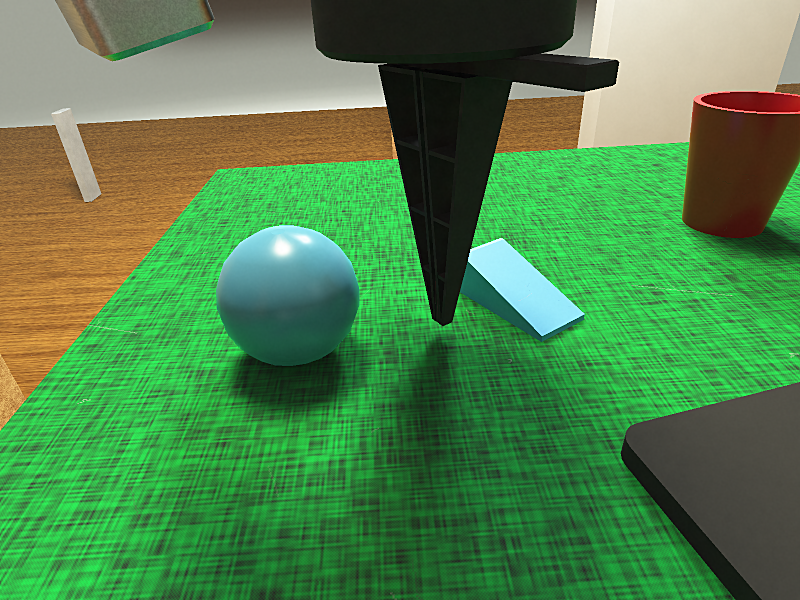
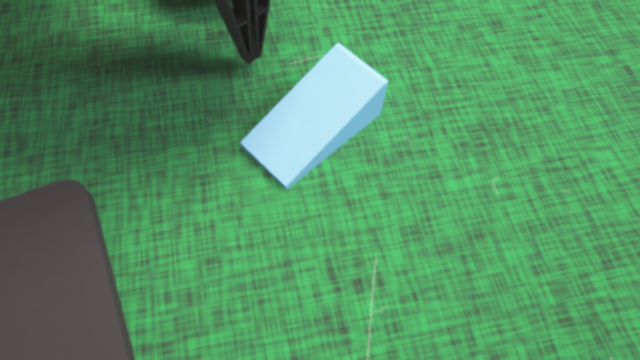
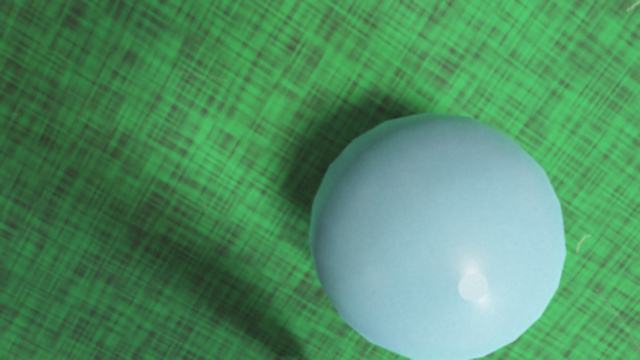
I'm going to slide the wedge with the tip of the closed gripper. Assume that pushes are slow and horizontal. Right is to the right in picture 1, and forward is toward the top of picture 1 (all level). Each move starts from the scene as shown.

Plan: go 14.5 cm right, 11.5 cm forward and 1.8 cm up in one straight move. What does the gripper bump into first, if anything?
The wedge

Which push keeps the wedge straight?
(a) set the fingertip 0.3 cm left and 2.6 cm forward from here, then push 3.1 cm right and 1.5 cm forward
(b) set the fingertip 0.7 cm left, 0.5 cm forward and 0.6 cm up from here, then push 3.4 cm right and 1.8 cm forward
(b)

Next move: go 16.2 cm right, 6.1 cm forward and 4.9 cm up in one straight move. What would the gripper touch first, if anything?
Nothing

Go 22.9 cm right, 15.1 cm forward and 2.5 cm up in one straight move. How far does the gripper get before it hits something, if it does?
About 2.7 cm
